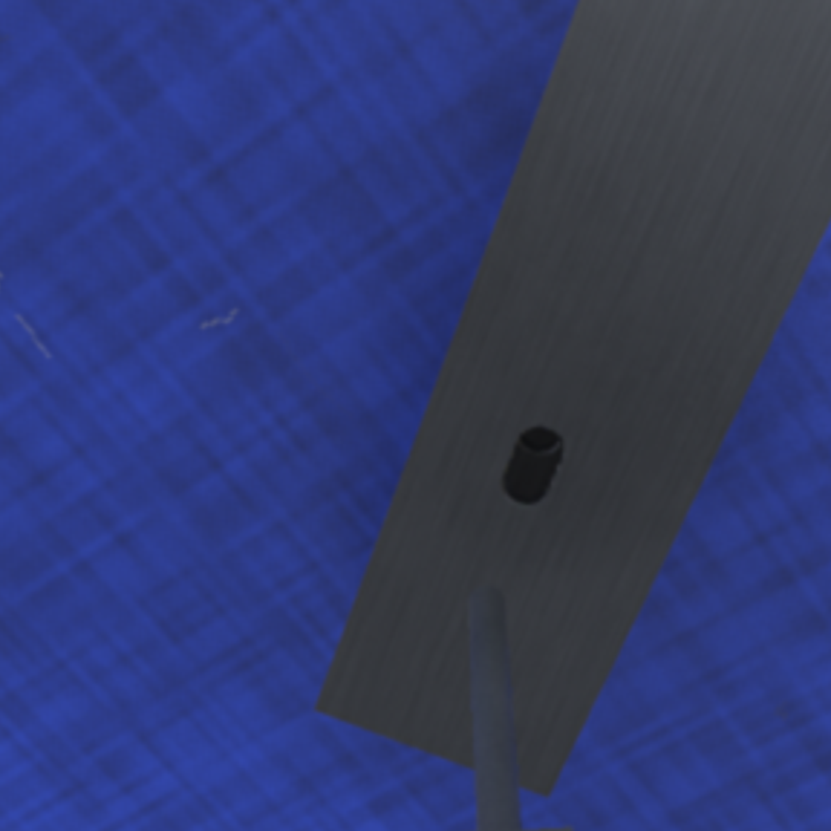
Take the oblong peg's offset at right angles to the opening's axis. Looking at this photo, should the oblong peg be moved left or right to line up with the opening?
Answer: It should be moved right.
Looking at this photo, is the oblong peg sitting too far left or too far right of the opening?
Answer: It's sitting too far left.
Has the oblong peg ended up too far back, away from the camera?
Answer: Yes
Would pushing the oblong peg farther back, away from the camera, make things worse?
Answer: Yes
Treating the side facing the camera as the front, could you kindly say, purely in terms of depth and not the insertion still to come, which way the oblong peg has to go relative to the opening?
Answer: Toward the front
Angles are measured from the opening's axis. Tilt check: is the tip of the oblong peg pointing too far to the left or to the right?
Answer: left
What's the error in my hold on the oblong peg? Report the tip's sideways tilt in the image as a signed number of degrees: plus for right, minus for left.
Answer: -8°
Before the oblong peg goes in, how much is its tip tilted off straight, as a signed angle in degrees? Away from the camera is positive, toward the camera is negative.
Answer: +4°
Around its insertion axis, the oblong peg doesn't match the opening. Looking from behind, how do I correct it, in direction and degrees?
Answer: Clockwise by 23°
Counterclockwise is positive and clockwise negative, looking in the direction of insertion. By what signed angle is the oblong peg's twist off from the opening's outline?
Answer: +23°
